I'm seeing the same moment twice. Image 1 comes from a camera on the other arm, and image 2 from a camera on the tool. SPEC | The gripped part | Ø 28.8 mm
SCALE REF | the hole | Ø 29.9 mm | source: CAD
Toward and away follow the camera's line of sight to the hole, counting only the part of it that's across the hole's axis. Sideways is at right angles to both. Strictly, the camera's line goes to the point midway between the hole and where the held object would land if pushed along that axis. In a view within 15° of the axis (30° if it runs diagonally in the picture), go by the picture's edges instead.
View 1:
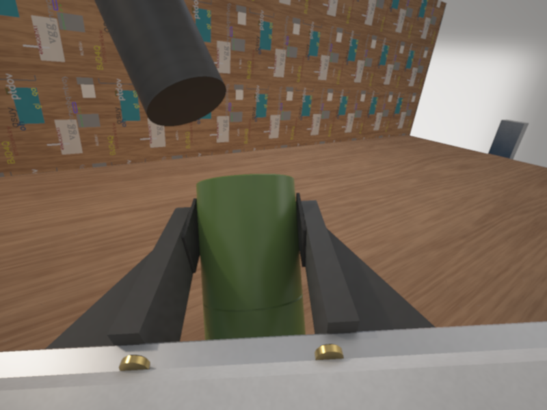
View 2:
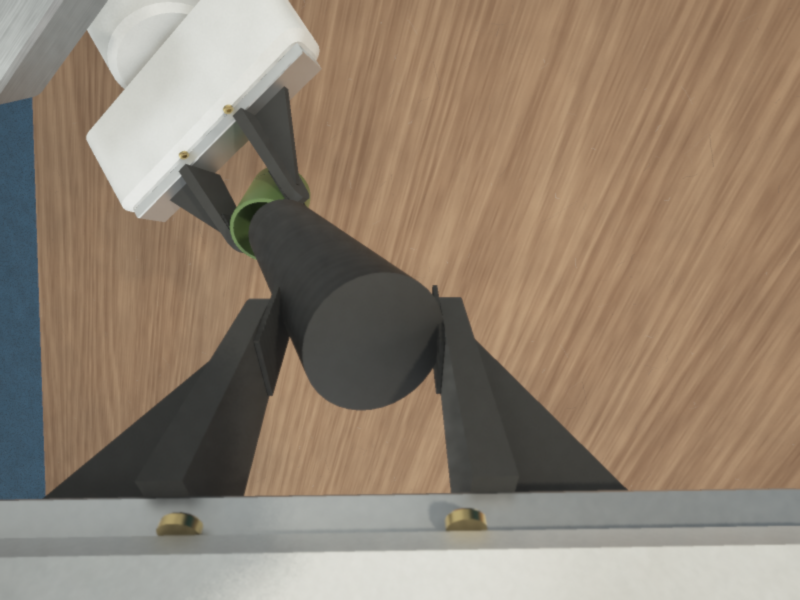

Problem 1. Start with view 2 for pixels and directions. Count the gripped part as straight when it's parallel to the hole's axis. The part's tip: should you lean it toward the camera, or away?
toward

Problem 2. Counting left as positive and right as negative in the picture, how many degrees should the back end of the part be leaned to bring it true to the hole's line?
11°

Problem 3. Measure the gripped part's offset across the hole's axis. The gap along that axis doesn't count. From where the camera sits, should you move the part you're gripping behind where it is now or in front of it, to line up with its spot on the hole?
Behind

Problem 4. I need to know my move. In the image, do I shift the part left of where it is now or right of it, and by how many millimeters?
Left of it, 8.2 mm

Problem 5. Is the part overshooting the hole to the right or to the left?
right

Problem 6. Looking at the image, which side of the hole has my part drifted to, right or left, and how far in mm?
Right, 8.2 mm
